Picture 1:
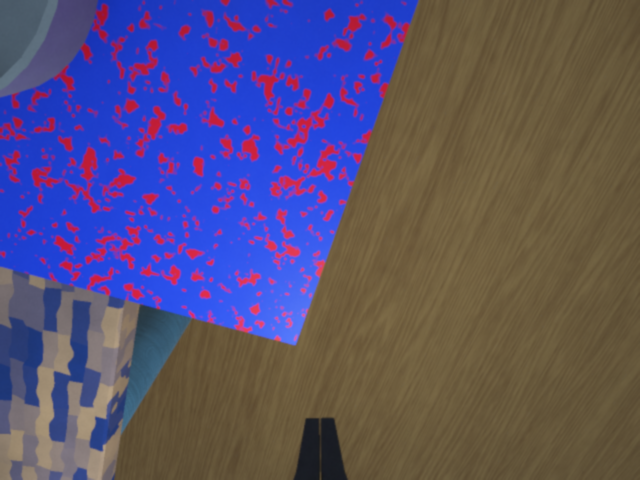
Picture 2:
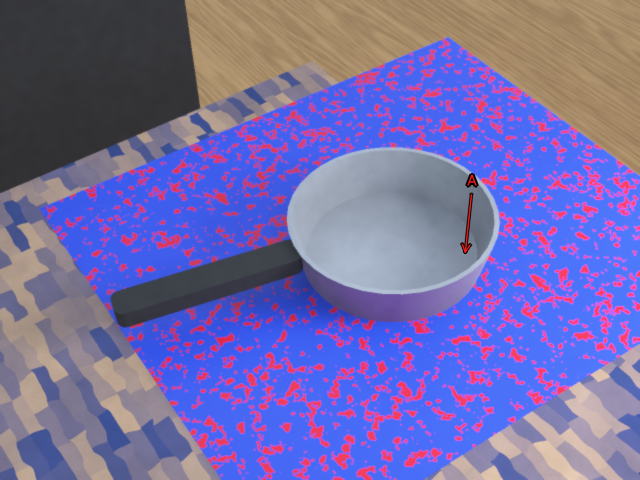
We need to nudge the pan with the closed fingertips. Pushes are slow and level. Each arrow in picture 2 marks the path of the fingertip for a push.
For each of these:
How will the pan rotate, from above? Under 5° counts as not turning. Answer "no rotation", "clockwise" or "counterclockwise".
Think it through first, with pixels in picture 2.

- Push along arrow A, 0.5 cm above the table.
Center of mass: [379, 244]
Path: [471, 194] to [465, 252]
Looking along the push, its line passes 6.3 cm left of the center of mass.
Pushing on the left turns it clockwise.
Answer: clockwise
